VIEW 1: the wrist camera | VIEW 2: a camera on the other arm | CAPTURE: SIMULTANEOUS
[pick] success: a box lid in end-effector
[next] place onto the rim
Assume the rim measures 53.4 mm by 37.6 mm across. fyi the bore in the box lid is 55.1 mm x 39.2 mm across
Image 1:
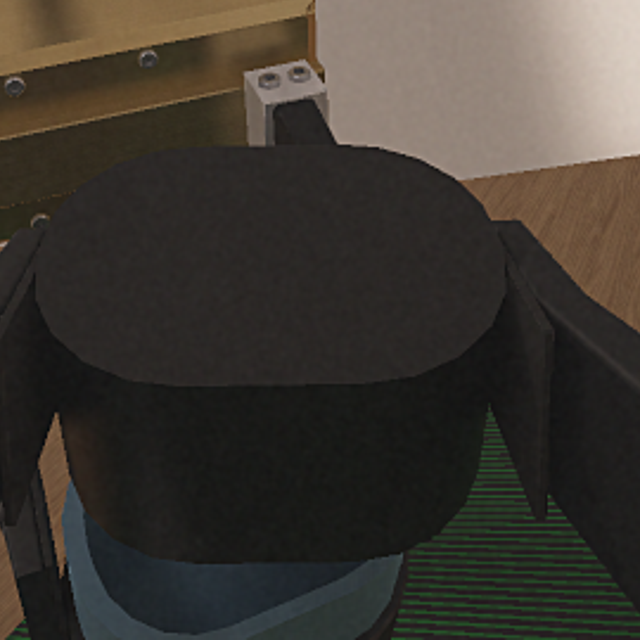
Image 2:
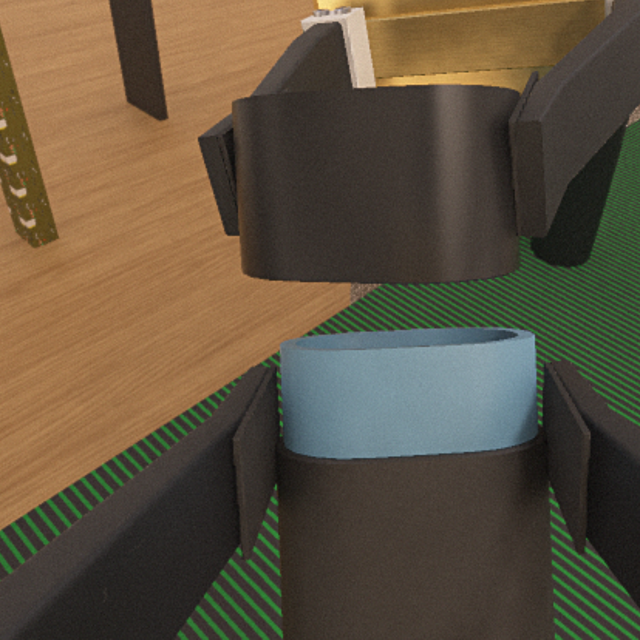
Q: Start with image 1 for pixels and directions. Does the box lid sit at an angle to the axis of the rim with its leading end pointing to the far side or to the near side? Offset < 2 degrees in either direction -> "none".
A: near side
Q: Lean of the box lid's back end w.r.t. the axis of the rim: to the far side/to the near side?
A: far side
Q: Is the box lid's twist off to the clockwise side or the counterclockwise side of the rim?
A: clockwise
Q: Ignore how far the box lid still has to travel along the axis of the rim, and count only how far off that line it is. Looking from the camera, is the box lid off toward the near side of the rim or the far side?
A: Far side
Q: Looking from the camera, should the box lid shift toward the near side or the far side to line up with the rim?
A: Near side
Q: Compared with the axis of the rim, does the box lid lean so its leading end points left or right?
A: right
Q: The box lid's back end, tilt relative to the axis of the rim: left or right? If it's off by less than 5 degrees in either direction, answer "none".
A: none
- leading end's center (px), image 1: (272, 425)
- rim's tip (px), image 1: (240, 497)
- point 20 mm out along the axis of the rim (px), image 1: (244, 427)
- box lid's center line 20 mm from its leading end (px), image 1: (270, 329)
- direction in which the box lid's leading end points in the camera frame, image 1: [0.03, 0.83, 0.56]
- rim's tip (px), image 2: (407, 337)
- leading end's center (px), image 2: (380, 267)
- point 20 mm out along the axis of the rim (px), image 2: (403, 244)
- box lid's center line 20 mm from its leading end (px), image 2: (377, 171)
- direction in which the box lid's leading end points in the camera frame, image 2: [0.03, 0.99, 0.14]
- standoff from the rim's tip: 15 mm
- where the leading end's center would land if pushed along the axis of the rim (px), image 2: (383, 339)
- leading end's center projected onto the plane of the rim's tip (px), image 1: (268, 478)
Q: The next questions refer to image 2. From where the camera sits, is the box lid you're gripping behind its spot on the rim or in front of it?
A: In front
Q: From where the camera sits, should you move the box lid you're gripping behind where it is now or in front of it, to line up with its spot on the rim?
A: Behind
